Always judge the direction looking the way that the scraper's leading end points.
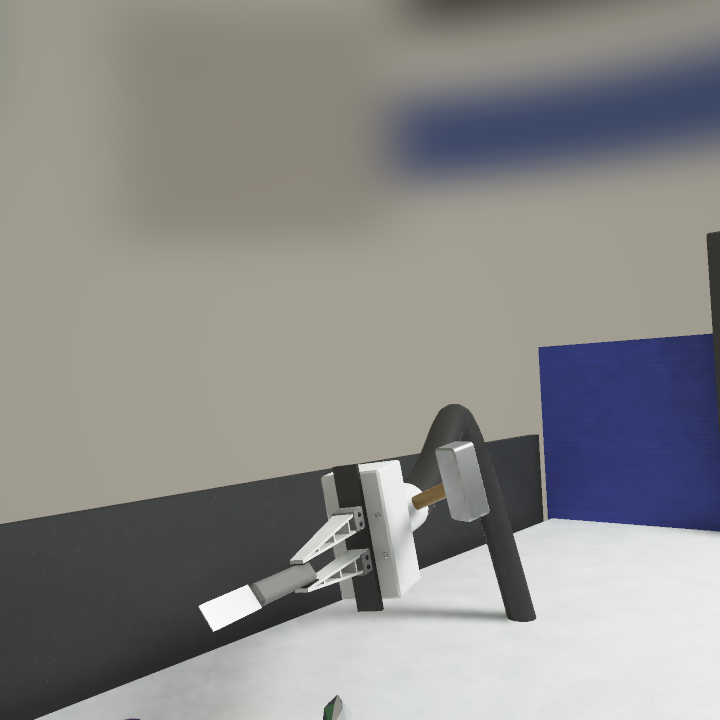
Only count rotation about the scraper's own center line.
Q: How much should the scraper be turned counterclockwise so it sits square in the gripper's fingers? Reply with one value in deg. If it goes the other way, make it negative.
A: 30.5
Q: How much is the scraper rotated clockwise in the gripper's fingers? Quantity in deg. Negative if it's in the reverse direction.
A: 30.5
